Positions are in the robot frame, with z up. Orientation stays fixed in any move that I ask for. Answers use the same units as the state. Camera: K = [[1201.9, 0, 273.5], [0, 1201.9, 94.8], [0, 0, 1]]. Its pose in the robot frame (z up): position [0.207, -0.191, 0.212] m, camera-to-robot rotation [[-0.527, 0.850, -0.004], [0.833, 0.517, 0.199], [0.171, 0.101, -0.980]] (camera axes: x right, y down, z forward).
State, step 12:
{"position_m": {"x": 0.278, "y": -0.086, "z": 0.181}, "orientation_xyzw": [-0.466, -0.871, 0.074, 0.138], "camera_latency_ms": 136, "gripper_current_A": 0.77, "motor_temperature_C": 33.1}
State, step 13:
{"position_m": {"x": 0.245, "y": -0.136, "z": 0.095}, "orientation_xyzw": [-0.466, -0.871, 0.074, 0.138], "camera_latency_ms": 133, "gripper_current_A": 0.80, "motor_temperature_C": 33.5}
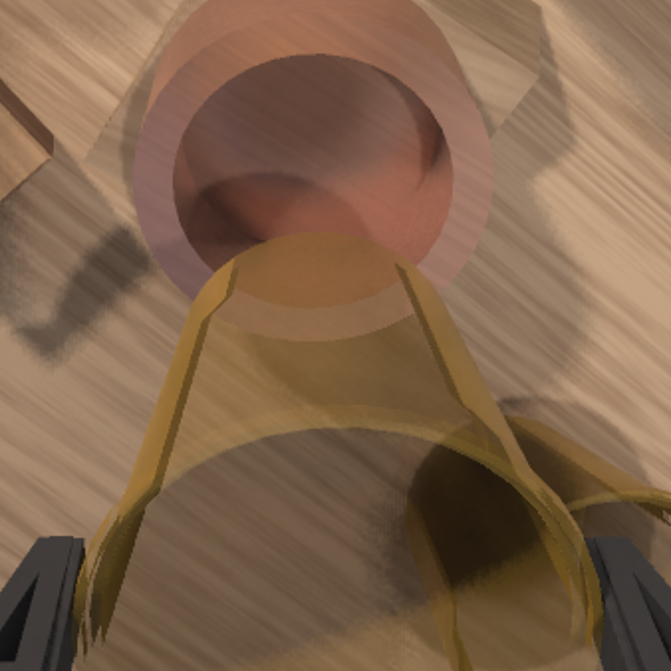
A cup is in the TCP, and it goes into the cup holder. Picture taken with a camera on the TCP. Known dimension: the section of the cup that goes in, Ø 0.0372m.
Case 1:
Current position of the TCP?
{"x": 0.245, "y": -0.136, "z": 0.095}
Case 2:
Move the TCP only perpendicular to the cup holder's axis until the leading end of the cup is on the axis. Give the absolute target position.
{"x": 0.235, "y": -0.143, "z": 0.098}
